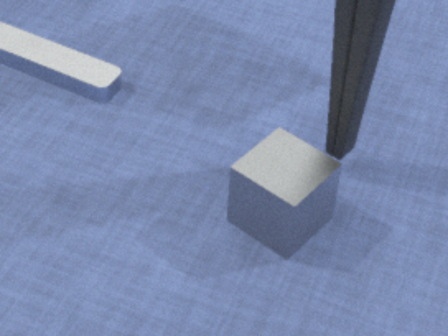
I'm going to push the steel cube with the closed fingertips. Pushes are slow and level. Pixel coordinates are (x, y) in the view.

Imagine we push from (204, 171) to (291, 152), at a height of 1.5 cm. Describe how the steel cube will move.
It slides, and turns clockwise by about 25° (seen from above).
